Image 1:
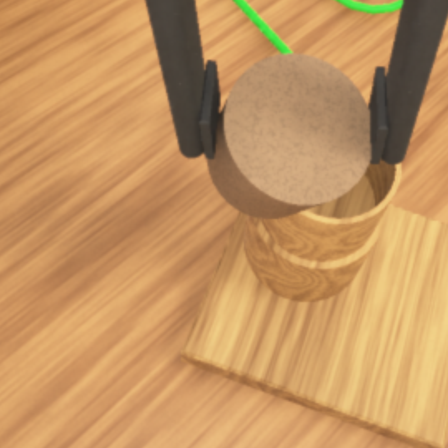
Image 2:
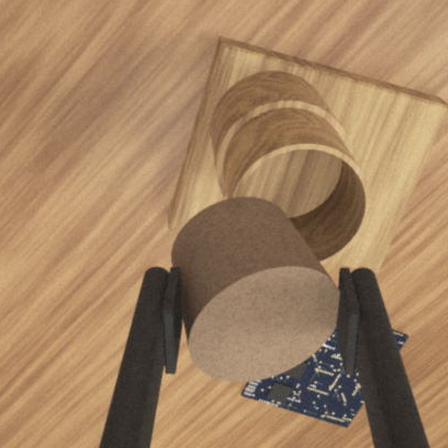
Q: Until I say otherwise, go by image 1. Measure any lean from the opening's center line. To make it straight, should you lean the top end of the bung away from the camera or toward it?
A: away

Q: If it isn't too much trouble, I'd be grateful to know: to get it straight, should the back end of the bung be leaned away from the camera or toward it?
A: Away

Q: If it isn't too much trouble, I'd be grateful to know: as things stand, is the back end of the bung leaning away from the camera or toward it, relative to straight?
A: Toward

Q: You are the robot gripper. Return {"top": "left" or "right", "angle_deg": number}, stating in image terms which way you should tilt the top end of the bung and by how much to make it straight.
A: {"top": "left", "angle_deg": 14}

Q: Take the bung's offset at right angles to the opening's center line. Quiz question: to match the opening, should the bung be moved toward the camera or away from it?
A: Away from it

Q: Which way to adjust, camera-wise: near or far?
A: Far.

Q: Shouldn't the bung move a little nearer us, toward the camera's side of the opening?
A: No

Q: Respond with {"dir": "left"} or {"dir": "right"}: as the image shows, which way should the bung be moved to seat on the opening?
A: {"dir": "right"}

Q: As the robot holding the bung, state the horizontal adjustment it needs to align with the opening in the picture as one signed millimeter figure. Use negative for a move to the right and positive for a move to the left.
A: -17 mm
